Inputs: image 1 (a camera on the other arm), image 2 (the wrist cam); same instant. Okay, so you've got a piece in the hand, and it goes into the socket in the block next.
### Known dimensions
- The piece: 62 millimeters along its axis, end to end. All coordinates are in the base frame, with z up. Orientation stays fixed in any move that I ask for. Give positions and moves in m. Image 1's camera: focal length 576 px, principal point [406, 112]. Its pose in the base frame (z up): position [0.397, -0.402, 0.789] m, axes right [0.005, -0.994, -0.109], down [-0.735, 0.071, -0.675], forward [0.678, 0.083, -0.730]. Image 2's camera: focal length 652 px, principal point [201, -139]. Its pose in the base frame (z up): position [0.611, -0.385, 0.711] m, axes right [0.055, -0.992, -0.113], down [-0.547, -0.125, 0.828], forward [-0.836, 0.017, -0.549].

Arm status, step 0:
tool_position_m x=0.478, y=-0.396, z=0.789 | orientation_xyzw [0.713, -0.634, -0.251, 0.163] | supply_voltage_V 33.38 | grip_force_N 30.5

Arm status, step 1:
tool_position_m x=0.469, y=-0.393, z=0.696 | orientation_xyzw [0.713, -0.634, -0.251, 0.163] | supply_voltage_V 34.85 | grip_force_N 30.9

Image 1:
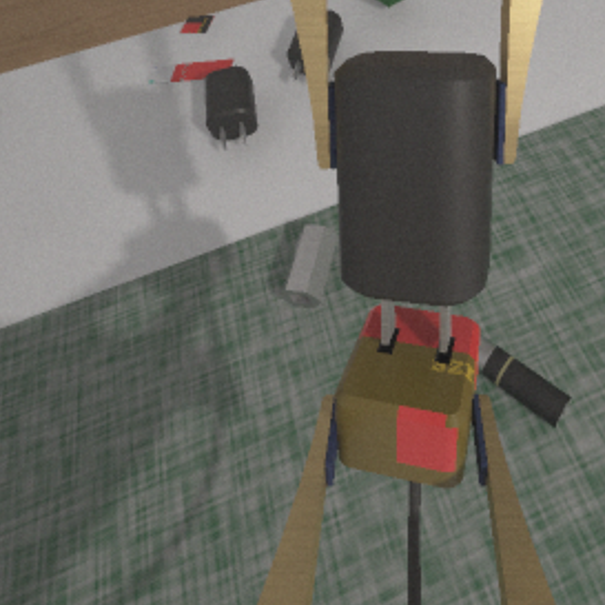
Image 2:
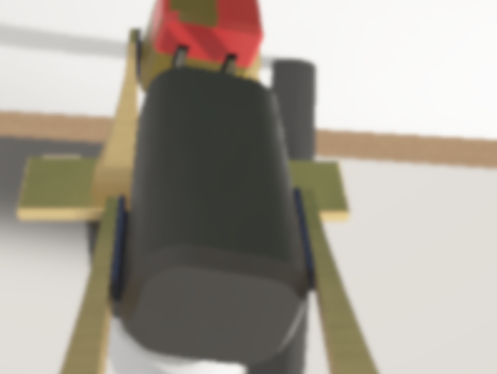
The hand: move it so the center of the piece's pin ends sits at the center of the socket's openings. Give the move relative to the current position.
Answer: x=0.000, y=0.000, z=-0.001

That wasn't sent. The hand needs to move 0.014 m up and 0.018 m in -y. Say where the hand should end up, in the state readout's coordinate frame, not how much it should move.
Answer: x=0.469, y=-0.411, z=0.710

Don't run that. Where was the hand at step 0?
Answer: x=0.478, y=-0.396, z=0.789
